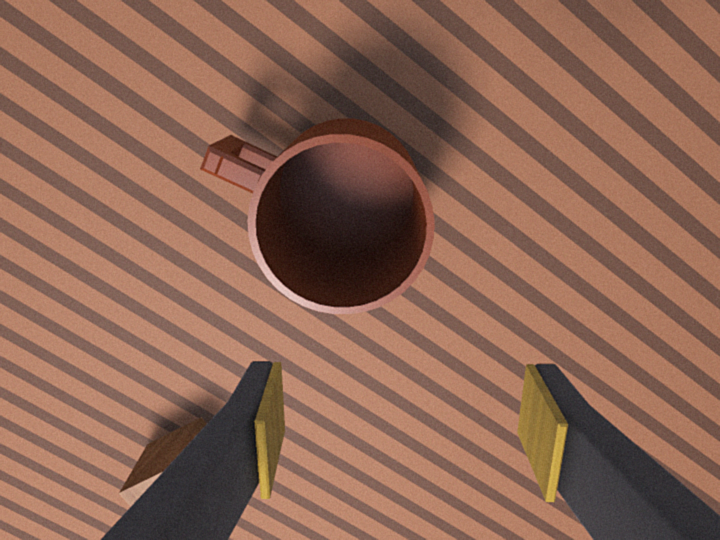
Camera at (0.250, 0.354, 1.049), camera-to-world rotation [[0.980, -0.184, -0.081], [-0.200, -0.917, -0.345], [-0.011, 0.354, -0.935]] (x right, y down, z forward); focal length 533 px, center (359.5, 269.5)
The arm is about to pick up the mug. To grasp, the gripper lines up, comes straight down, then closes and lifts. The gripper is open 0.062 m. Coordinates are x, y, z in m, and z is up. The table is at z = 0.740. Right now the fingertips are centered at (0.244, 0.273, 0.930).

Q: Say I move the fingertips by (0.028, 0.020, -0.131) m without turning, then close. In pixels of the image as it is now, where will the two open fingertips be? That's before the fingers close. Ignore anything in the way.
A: (370, 192) and (500, 193)

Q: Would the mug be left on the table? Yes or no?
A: No

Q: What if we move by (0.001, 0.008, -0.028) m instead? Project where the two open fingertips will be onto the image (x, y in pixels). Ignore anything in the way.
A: (295, 322) and (498, 323)

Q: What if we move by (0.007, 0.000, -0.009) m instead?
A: (312, 373) and (537, 375)

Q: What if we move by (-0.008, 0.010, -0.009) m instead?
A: (252, 351) and (479, 353)

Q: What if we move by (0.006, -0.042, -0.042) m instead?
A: (344, 423) and (516, 425)
